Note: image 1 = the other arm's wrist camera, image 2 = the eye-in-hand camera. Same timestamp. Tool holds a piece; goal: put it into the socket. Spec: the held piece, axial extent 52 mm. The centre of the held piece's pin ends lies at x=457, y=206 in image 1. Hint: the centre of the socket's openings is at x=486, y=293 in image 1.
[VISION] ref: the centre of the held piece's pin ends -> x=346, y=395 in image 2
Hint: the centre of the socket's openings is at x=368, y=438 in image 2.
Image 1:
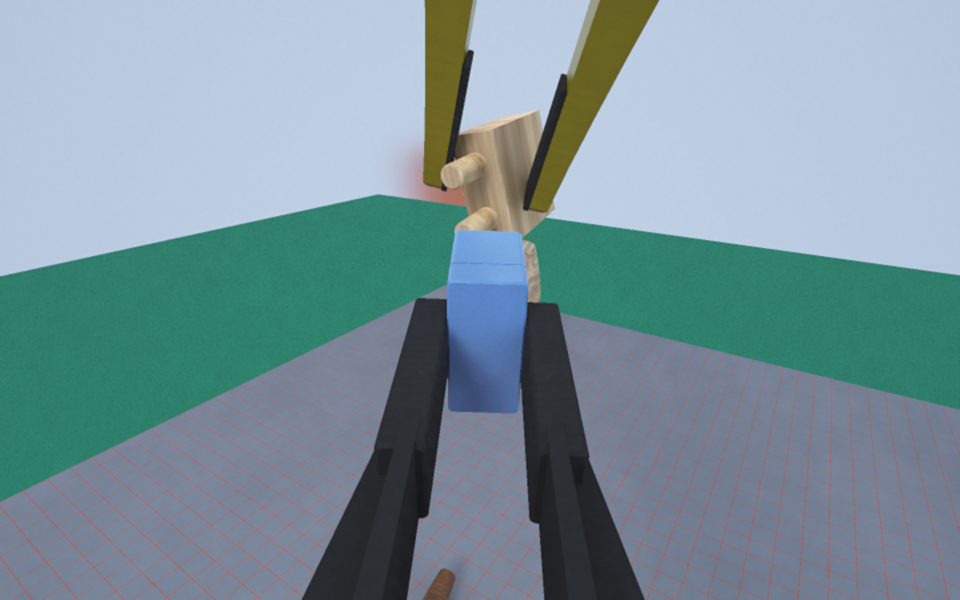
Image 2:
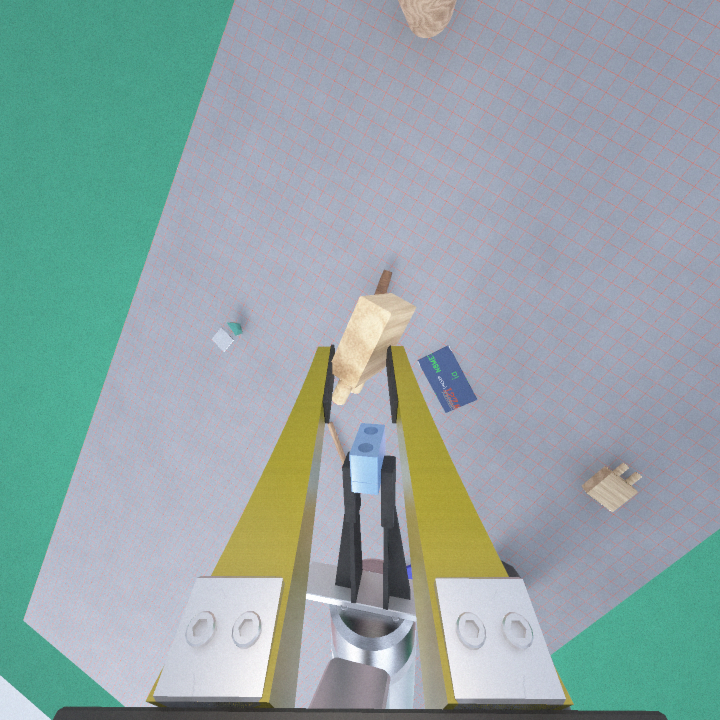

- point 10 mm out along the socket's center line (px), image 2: x=367, y=422
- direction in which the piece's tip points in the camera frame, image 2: [-0.40, 0.83, 0.40]
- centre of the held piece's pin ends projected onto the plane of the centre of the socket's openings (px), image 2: x=349, y=448
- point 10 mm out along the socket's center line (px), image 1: x=486, y=273

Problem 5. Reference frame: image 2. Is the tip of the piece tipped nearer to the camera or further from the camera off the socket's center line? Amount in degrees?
7 degrees further

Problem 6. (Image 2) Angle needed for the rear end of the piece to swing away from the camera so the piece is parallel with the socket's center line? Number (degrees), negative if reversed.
7
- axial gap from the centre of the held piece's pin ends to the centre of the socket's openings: 31.1 mm
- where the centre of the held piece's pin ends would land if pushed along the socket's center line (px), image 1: x=450, y=253

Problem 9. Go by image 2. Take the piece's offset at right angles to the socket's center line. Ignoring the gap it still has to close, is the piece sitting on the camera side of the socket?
Yes

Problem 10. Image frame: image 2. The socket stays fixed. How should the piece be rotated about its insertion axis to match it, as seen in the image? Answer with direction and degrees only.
counterclockwise 15 degrees

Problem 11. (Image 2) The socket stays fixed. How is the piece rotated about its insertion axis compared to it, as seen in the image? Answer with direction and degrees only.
clockwise 15 degrees
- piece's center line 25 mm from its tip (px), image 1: x=496, y=183

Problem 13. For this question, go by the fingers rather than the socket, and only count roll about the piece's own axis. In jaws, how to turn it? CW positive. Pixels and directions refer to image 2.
-28°

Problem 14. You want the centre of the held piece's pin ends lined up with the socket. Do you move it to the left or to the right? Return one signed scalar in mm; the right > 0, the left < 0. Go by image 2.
10.5

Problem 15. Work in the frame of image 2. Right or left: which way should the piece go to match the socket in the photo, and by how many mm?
Right, 10.5 mm

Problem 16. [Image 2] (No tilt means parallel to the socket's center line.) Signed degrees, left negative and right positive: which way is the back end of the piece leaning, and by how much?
+25°

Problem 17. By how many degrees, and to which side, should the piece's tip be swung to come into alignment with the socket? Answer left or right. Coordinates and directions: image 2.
25 degrees, right

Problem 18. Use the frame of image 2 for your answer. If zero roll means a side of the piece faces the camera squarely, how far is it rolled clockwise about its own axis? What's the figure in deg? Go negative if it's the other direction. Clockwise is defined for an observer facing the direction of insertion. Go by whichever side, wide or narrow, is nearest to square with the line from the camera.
17

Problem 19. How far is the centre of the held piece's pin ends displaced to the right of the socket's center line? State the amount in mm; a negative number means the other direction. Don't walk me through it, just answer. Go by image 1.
-9.0

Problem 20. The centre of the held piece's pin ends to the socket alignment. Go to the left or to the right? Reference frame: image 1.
right

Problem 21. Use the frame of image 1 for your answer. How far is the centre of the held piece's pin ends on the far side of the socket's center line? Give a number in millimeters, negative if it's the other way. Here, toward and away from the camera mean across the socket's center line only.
-9.4

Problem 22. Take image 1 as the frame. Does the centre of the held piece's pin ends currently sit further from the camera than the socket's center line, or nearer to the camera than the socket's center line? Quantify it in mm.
9.4 mm nearer
